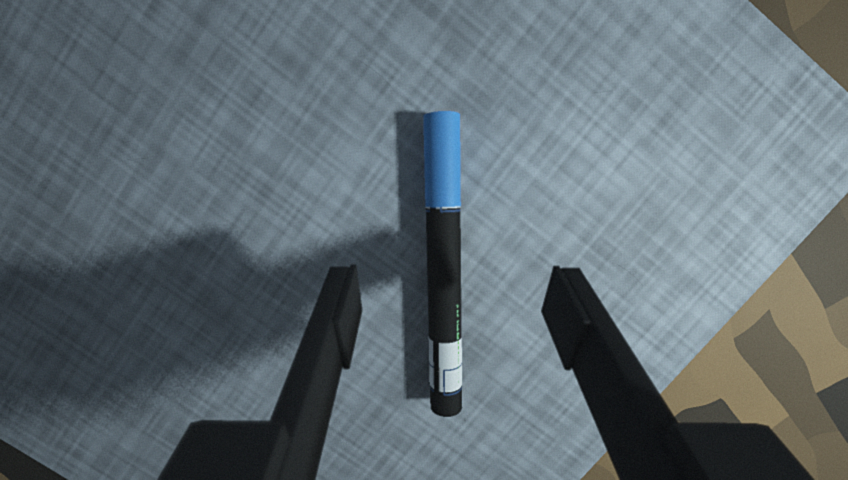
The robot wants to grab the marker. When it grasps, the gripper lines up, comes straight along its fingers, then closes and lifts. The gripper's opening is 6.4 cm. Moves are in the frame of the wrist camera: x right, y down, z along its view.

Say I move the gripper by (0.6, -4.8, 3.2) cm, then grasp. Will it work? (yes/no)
yes

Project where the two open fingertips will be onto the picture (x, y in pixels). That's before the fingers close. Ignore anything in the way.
(388, 169) and (533, 169)

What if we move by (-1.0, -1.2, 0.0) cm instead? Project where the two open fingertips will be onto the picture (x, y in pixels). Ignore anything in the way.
(330, 253) and (516, 254)

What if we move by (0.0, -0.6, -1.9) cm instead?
(346, 277) and (571, 278)

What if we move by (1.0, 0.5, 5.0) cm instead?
(400, 283) and (529, 283)

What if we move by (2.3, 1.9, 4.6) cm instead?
(426, 313) and (559, 313)

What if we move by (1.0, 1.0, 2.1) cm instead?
(393, 305) and (550, 306)
